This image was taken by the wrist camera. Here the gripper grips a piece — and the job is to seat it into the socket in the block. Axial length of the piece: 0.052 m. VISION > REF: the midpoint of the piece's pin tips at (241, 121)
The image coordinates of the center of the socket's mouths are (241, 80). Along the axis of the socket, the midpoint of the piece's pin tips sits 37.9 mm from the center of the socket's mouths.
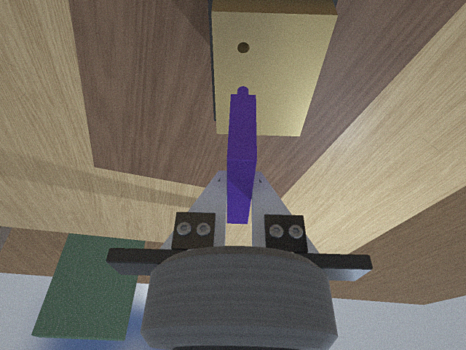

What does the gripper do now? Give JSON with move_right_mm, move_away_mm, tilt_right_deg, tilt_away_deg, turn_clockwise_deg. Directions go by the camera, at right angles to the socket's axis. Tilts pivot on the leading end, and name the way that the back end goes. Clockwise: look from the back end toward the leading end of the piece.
{"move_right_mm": 0.0, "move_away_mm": -0.4, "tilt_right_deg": 1, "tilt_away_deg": 0, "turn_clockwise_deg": 0}
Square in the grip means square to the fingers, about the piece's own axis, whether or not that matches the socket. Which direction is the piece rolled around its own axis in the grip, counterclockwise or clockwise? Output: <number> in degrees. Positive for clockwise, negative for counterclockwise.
0
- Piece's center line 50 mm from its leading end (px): (239, 193)
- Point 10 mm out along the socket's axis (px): (241, 89)
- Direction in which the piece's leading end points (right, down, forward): [0.04, -0.83, 0.56]
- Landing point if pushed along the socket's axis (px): (241, 80)
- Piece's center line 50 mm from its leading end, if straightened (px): (240, 194)
